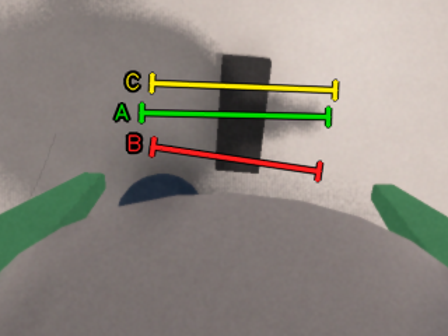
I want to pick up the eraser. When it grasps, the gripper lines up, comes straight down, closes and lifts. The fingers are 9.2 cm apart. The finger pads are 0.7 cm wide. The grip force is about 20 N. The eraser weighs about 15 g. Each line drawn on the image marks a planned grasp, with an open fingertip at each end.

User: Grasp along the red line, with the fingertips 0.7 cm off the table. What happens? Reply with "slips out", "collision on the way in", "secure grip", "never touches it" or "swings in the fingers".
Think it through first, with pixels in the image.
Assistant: Open fingertips: (153, 146) and (318, 171)
Way in: clear.
The fingers overlap it by 0.6 cm from their tips.
Width at the pads: 2.3 cm
Once gripped, the pads press on it head-on.
Weight: about 15 g
Center of mass: (241, 115), 2.5 cm horizontally from the middle of where it's gripped
The pads can hold that.
Answer: secure grip
